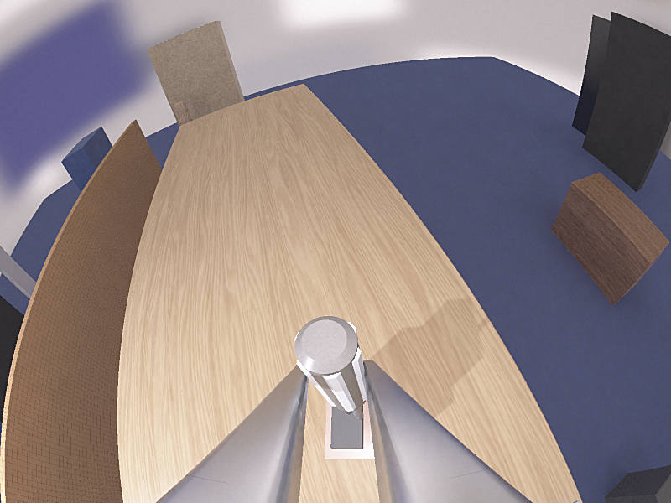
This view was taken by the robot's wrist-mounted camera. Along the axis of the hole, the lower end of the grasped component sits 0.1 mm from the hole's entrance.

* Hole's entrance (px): [349, 410]
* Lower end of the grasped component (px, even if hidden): [359, 416]
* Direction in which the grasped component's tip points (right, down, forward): [0.15, 0.64, 0.76]
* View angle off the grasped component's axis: 9°
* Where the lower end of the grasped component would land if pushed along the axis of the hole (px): [359, 416]
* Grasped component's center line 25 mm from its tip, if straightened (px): [357, 411]
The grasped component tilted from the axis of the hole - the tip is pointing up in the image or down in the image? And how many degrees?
0°
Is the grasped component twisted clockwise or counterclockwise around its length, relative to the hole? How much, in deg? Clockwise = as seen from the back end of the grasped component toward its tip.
Unclear from this view: probably between 2° clockwise and 28° counterclockwise. I'd look again from closer, or from another side.
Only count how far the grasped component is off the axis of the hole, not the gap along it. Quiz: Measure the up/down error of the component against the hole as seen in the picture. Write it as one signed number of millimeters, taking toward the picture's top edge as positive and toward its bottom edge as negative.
-5.1 mm
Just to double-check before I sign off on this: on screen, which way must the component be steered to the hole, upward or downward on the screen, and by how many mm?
Upward, 5.1 mm
